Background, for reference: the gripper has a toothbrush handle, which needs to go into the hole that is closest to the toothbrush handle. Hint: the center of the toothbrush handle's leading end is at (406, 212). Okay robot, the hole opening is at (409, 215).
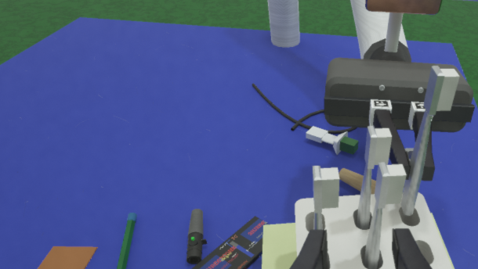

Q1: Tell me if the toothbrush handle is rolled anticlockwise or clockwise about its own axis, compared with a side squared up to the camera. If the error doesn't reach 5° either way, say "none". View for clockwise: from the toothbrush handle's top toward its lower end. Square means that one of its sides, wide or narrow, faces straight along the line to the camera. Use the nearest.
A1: Anticlockwise
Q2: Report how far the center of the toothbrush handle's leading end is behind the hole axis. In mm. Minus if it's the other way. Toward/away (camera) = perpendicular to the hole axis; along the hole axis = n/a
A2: +1
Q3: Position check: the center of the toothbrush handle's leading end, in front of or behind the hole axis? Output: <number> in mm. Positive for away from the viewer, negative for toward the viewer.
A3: +1
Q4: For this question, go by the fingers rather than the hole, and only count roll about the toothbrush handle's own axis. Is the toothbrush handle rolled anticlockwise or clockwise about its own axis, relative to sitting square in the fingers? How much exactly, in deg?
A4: Anticlockwise, 8.1°
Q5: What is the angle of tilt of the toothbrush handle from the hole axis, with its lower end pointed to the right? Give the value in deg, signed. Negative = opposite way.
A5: -0.2
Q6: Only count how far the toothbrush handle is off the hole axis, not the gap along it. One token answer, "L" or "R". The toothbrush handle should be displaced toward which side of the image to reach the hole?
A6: R
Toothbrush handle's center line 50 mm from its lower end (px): (417, 159)
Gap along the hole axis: 1 mm
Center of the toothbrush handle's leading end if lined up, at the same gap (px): (409, 214)
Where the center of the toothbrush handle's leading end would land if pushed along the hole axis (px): (405, 213)
